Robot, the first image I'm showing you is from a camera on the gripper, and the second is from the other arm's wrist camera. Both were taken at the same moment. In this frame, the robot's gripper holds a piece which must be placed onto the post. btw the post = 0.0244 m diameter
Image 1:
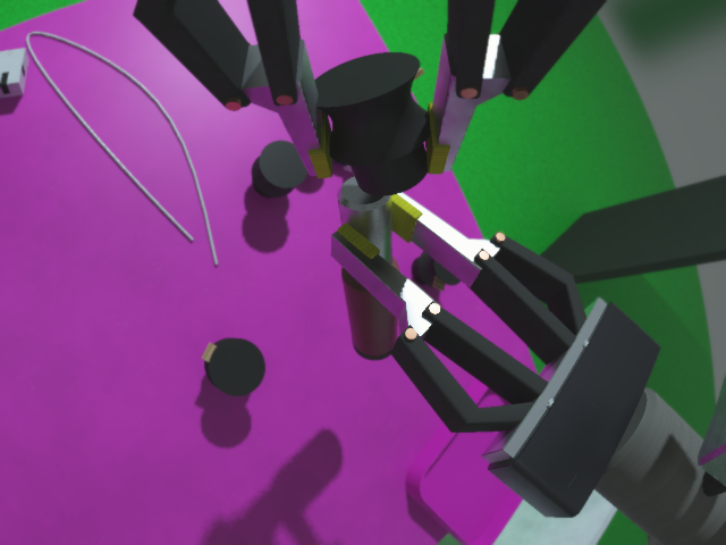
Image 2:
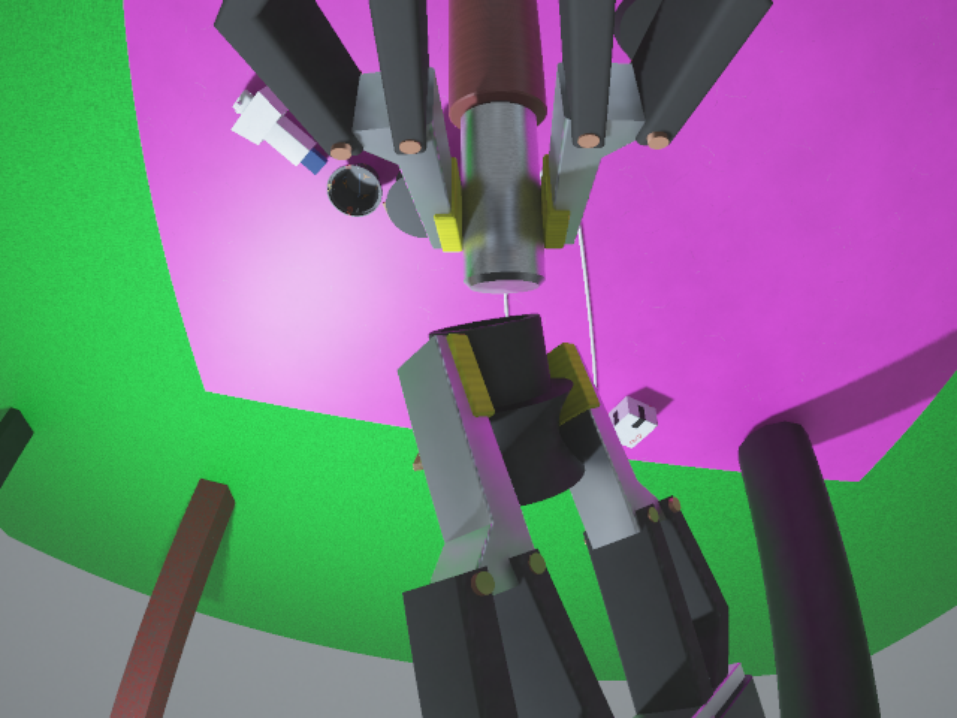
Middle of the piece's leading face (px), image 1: (392, 171)
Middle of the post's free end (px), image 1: (364, 188)
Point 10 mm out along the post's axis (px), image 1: (362, 171)
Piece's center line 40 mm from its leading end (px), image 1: (364, 87)
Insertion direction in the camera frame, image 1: [0.06, 0.61, 0.79]
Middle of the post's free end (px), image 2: (504, 287)
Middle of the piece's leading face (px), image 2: (484, 323)
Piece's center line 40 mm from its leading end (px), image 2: (507, 462)
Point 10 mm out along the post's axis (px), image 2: (505, 321)
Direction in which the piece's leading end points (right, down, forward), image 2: [-0.17, -0.98, -0.13]
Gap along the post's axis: 12 mm
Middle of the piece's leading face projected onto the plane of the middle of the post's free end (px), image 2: (483, 279)
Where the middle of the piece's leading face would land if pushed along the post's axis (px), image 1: (392, 193)

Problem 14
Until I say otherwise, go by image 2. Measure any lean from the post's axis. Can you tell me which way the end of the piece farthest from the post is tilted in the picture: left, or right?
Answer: Right

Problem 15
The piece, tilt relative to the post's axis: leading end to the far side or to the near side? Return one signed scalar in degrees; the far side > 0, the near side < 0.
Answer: -11

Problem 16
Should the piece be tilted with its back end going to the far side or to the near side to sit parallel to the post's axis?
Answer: Near side

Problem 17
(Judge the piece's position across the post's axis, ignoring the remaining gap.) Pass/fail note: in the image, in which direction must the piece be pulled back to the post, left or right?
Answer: Right

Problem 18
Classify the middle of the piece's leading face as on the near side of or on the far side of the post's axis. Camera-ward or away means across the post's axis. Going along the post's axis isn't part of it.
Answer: Near side

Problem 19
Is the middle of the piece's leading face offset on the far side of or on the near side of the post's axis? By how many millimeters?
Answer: Near side, 12 mm
